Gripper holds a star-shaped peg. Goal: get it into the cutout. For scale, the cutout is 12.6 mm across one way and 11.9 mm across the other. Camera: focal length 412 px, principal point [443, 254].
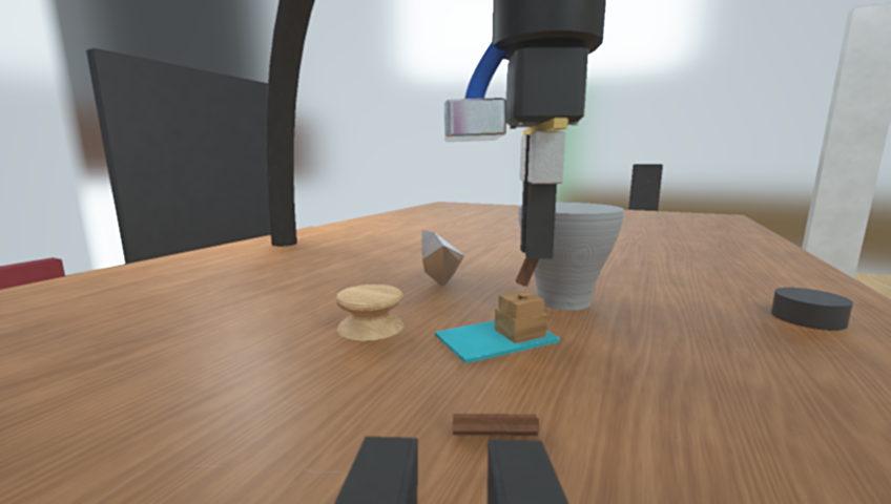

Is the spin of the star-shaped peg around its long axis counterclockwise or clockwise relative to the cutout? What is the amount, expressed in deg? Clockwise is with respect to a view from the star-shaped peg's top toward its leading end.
Hard to tell from this view: somewhere between 33 degrees clockwise and 4 degrees counterclockwise. I'd look again from closer, or from another side.
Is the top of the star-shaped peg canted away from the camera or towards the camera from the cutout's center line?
Away
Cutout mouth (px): [521, 297]
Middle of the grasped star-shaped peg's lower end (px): [520, 284]
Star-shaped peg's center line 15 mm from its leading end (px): [528, 266]
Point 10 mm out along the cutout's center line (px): [521, 284]
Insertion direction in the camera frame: [0.00, 0.97, 0.22]
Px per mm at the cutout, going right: 1.3
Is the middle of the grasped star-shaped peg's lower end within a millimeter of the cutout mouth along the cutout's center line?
No
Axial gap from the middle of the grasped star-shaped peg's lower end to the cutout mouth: 9.2 mm
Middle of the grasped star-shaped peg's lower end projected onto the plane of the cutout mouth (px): [520, 295]
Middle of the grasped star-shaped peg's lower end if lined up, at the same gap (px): [521, 285]
